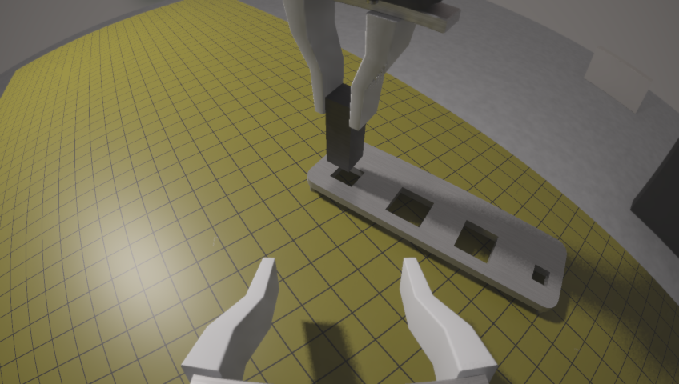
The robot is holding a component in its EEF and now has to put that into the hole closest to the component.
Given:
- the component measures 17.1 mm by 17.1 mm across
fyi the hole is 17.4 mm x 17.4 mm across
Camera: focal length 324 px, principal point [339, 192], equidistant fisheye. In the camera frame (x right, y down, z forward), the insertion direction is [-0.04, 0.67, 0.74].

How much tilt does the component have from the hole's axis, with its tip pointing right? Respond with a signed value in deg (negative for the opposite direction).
1

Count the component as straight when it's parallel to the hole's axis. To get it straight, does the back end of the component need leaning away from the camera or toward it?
Away from the camera

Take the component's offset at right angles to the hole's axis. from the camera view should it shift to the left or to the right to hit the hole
to the right

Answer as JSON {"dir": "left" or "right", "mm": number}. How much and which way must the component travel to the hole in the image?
{"dir": "right", "mm": 3}
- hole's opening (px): [347, 174]
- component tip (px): [344, 158]
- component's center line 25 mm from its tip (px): [345, 130]
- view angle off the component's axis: 42°
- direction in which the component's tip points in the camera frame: [-0.01, 0.59, 0.81]
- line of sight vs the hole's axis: 46°
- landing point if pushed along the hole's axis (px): [343, 173]
